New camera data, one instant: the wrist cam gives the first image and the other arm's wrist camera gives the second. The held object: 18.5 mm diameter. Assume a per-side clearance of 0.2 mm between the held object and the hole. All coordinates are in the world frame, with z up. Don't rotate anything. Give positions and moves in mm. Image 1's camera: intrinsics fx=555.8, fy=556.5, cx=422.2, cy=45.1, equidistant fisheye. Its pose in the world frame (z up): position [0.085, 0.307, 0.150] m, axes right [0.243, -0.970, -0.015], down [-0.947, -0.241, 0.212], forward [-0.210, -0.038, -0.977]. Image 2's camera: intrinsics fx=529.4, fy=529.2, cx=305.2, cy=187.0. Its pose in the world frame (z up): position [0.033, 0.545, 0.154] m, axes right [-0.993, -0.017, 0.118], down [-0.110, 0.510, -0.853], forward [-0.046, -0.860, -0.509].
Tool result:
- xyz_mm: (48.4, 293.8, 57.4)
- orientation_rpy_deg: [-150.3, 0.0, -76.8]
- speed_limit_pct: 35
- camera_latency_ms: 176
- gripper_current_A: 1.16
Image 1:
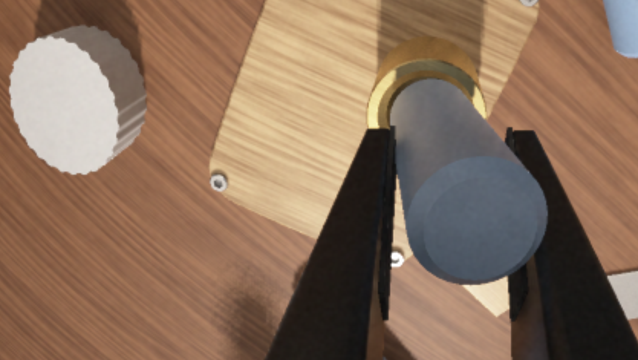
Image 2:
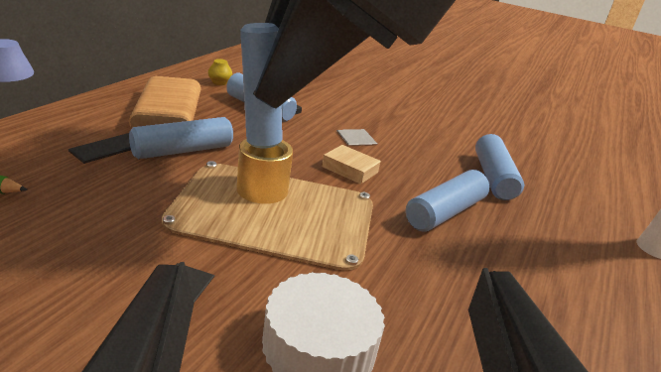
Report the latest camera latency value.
176 ms

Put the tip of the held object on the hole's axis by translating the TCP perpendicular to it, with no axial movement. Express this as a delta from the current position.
(-1.1, 0.7, 0.0)
